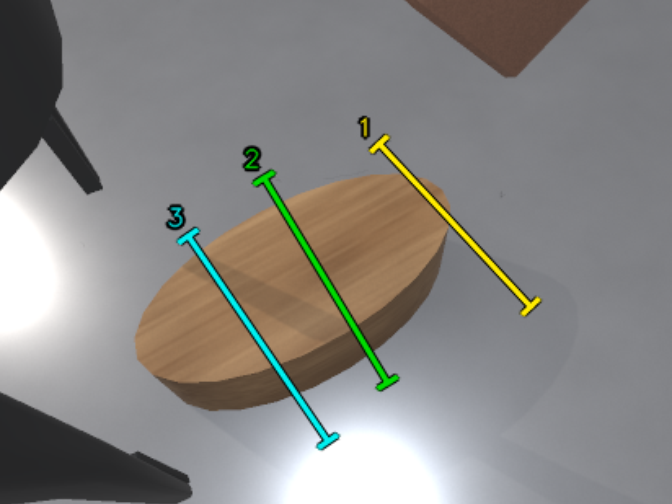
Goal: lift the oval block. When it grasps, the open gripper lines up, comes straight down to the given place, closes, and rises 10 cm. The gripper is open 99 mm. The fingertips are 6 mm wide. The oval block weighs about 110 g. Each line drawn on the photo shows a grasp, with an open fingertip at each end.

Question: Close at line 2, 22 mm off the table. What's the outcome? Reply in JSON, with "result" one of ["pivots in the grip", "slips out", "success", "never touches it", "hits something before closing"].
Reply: {"result": "success"}
